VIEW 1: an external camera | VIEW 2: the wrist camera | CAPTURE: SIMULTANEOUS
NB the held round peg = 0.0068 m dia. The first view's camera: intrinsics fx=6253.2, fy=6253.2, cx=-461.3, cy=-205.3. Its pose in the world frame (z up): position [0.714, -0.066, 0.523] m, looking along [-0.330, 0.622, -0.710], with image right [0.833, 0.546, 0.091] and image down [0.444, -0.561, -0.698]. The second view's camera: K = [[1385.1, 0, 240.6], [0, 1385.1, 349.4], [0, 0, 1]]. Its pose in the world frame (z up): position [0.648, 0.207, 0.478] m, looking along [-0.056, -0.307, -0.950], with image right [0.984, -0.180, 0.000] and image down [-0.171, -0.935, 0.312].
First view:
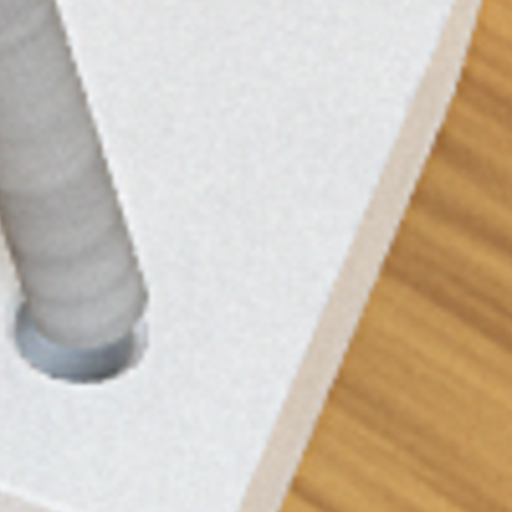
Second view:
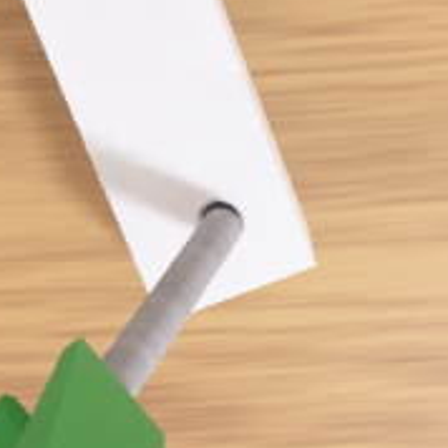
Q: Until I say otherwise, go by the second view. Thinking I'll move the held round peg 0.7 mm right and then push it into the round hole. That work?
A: Not yet. That move goes the wrong way. Tilt the held round peg's back end 16° right and 13° toward the top of the picture, pivoting on its tip. Shift the held round peg 0.7 mm left. Then slide it straight in.
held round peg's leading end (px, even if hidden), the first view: (91, 310)
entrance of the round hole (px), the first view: (76, 327)
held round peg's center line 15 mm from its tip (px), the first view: (34, 134)
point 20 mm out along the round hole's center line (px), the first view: (131, 94)
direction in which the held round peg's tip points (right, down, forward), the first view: [0.27, 0.70, 0.66]
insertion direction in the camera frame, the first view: [-0.09, 0.70, 0.71]
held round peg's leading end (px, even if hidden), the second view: (223, 225)
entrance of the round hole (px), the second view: (219, 222)
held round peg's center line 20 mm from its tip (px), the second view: (185, 280)
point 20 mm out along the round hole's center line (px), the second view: (217, 252)
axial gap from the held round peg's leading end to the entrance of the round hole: 2.1 mm
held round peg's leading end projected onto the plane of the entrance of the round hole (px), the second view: (223, 222)
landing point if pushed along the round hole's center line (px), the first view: (86, 333)
